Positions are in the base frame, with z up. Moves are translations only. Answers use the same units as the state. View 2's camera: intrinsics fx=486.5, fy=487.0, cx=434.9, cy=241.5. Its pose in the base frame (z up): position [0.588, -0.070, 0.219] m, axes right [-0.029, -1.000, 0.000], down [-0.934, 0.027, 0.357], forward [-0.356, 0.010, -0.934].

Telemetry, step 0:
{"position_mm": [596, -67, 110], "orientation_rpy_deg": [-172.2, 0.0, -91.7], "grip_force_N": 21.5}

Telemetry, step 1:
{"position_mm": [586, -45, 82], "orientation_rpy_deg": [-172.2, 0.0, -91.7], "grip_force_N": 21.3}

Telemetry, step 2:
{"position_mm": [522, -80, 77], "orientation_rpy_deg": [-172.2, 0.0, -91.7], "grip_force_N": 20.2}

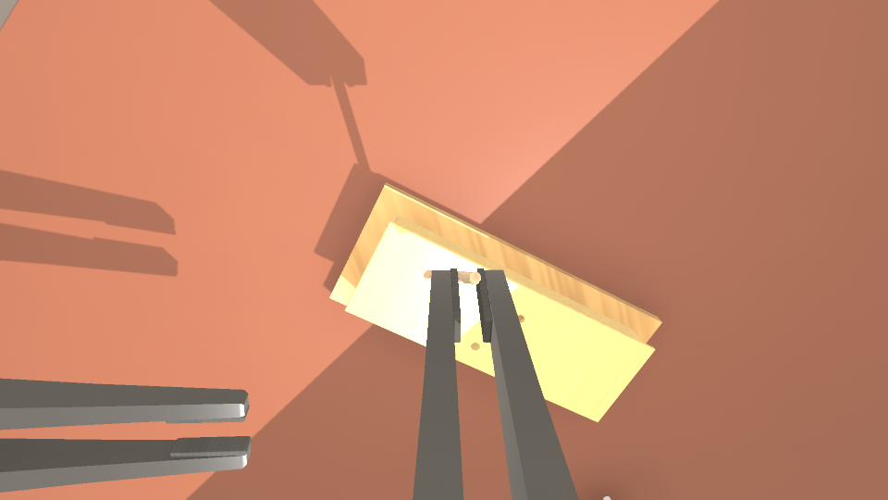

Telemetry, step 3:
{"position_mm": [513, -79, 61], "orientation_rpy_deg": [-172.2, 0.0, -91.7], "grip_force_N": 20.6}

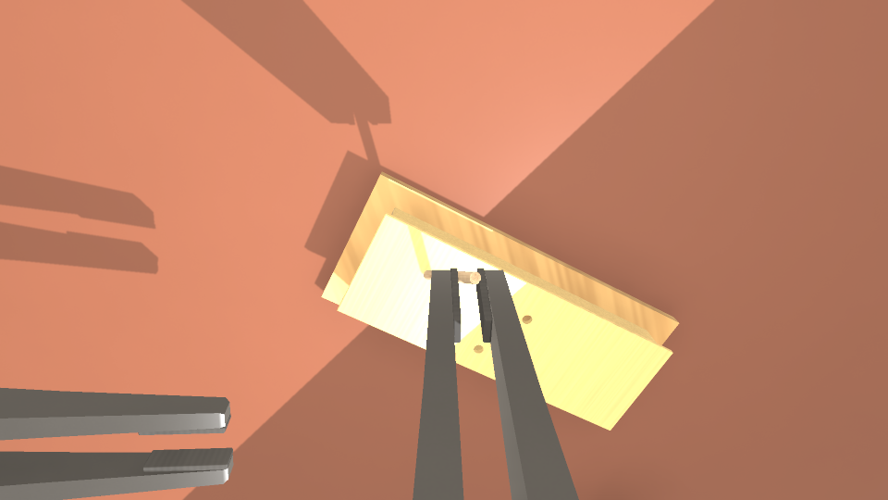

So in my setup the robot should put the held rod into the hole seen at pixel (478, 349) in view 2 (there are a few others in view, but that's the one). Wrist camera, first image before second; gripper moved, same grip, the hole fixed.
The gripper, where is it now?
[513, -79, 61]
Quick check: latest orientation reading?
[-172.2, 0.0, -91.7]
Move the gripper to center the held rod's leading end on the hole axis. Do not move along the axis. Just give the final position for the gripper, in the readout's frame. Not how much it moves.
[474, -101, 61]
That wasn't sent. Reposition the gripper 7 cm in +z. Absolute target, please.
[513, -79, 131]
